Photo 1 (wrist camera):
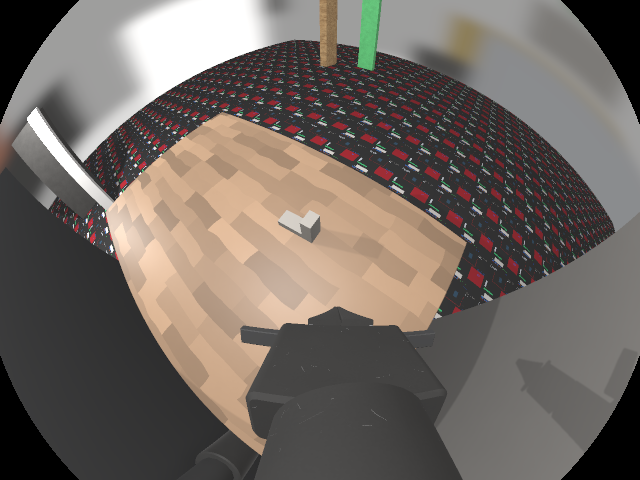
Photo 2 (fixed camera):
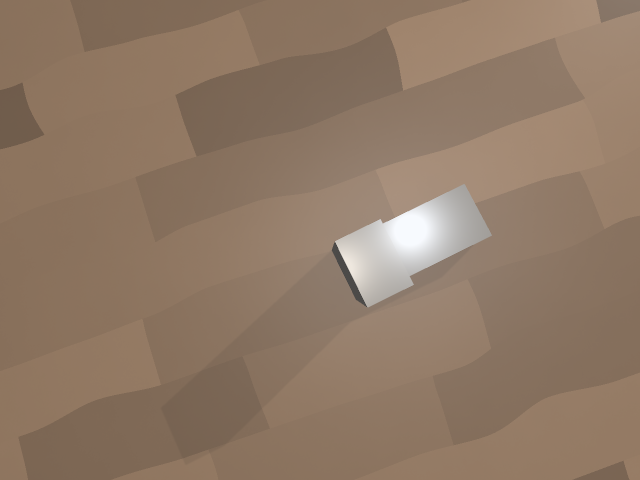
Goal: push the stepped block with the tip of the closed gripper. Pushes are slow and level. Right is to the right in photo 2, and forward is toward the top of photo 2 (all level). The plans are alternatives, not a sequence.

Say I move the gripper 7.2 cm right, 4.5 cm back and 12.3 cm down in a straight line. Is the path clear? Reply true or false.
true

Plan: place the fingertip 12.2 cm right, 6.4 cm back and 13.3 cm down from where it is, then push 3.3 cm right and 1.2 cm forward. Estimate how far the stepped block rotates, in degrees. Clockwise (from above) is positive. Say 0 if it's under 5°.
8

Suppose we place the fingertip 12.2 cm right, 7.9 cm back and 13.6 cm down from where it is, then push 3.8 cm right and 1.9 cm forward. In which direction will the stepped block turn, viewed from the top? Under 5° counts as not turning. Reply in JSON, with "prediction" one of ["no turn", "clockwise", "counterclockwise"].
{"prediction": "no turn"}
